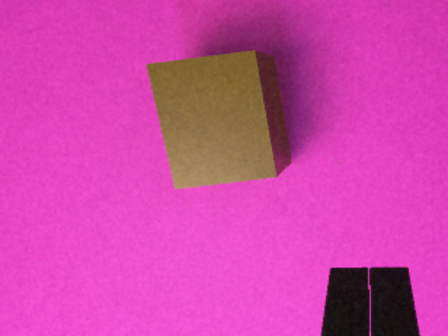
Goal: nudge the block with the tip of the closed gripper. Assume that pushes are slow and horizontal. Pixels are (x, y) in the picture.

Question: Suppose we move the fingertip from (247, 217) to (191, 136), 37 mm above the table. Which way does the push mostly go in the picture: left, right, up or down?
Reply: up

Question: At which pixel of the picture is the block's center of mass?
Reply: (227, 119)

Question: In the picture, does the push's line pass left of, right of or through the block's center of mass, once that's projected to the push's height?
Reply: Left of it

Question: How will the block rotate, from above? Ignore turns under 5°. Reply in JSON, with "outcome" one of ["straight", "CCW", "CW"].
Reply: {"outcome": "CW"}
